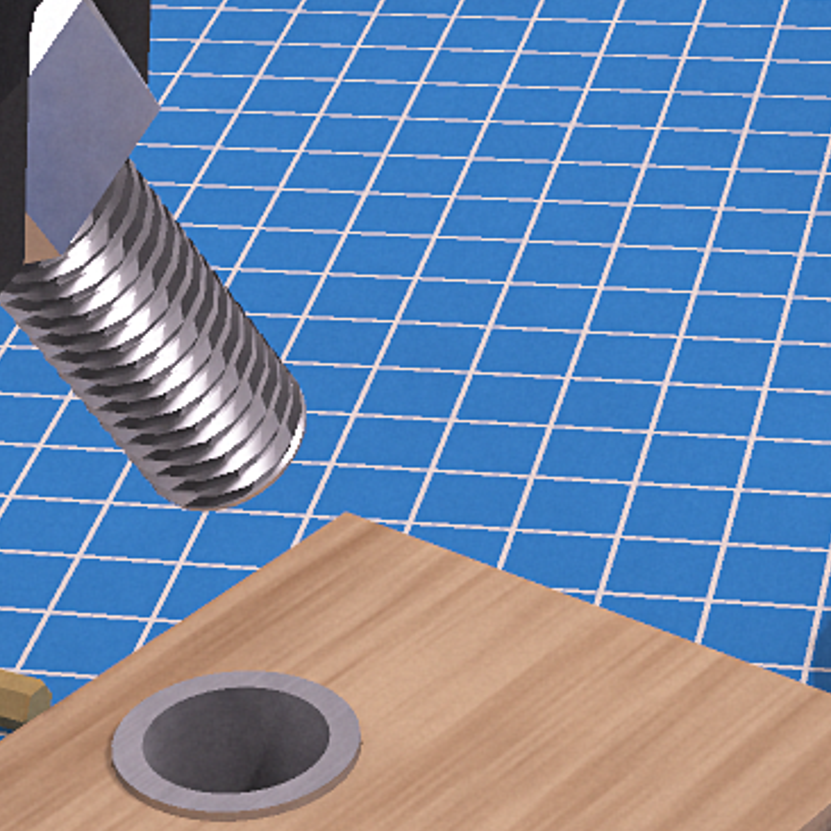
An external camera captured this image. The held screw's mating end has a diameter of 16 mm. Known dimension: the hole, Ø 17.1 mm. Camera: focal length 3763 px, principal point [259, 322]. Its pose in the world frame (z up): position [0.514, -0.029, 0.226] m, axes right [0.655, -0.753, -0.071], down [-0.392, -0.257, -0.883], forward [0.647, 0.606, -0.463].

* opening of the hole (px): [235, 739]
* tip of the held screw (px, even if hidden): [228, 438]
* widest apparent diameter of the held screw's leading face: 166 px
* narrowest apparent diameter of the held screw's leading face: 123 px
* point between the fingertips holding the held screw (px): [15, 201]
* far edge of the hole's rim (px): [231, 687]
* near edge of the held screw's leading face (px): [246, 500]
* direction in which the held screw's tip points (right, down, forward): [0.41, 0.55, 0.73]
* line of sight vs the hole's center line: 56.1°
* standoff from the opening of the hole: 31.4 mm
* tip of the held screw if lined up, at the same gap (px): [209, 438]
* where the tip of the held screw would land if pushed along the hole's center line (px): [254, 739]
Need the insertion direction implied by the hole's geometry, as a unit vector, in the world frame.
[0.00, 0.00, -1.00]
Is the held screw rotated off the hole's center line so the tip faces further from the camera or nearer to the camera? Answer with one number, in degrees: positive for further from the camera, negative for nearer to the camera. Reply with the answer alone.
23.7
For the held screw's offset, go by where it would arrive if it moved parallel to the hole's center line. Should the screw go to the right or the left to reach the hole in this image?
The left
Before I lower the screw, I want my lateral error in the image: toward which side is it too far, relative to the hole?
The right.
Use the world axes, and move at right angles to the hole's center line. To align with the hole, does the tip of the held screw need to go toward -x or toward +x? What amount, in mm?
-x, 1.0 mm
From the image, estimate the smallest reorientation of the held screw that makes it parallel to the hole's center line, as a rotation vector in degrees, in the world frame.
[0, 32, 0]
